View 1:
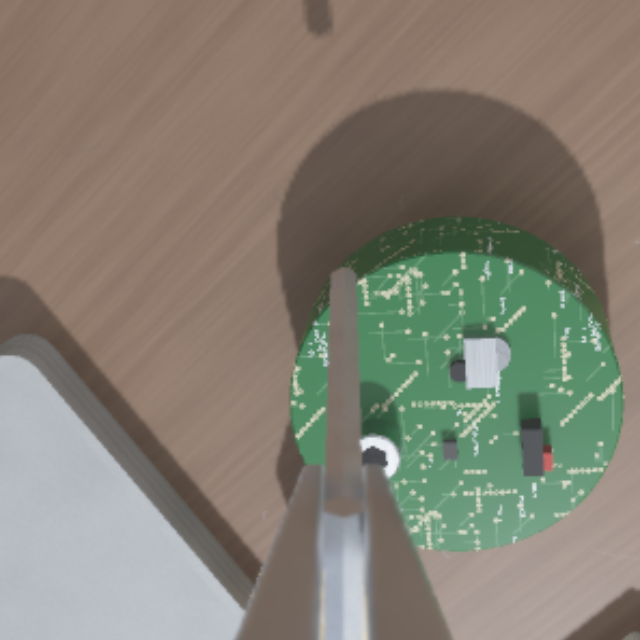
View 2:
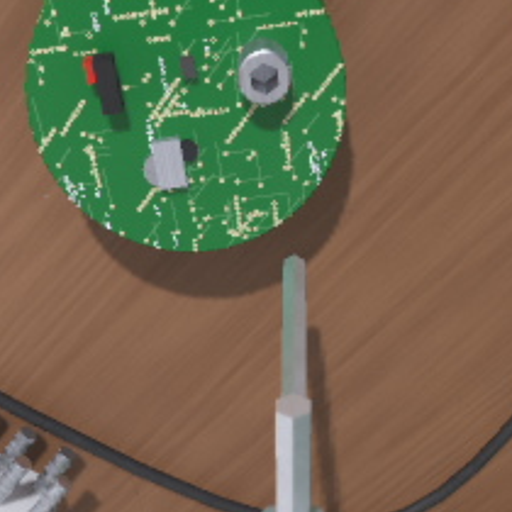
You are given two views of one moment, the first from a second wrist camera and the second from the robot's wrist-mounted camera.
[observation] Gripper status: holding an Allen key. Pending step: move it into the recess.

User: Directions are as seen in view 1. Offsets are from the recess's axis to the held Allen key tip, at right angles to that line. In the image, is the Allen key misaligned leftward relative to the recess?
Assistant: Yes
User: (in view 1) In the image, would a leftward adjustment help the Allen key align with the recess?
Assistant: No
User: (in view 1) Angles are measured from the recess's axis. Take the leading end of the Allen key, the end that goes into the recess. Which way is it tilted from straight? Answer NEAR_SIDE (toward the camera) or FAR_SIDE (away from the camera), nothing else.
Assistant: FAR_SIDE
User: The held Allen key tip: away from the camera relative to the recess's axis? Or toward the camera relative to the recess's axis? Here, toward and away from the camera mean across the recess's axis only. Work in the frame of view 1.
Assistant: Toward
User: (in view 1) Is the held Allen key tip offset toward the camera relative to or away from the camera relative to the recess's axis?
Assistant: Toward
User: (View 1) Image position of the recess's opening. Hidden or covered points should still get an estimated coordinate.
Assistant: [373, 459]
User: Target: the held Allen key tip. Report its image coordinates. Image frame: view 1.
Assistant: [343, 280]
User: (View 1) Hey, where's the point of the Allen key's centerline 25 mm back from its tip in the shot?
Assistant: [343, 332]
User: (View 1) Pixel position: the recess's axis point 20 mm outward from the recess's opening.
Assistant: [365, 514]
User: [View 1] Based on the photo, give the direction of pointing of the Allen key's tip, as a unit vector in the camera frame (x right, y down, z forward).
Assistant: [0.00, -0.38, 0.93]
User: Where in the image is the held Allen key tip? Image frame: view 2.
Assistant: [294, 264]
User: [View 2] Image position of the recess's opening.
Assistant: [264, 79]
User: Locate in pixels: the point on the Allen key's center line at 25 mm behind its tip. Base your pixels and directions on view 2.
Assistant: [293, 333]
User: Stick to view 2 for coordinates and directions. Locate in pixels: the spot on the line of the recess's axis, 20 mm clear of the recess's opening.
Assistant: [272, 121]
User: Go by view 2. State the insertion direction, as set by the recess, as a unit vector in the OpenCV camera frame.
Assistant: [-0.07, -0.68, 0.73]
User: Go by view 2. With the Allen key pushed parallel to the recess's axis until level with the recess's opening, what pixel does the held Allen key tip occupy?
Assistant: [292, 256]
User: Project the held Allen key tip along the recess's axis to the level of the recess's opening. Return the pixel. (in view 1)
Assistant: [345, 272]
